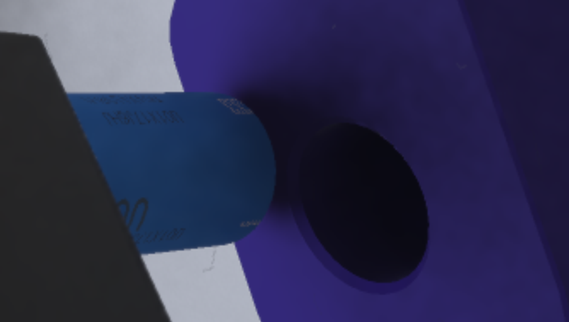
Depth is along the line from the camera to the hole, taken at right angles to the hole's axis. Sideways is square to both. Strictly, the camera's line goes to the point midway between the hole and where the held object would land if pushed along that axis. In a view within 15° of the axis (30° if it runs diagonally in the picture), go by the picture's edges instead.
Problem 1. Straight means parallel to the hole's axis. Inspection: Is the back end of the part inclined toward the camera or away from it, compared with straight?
The back end is inclined 15.4° toward the camera.
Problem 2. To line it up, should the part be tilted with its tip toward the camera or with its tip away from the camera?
Tilt it 15.4° with its tip toward the camera.
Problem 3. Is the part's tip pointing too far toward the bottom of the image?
Yes
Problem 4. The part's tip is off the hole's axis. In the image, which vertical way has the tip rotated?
Down
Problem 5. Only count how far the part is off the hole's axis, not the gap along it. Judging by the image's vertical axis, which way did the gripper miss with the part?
Up
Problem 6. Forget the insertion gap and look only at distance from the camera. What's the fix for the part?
Move it toward the camera.
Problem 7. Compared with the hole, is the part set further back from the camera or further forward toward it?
Further back
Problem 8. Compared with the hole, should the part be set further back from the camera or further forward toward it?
Further forward
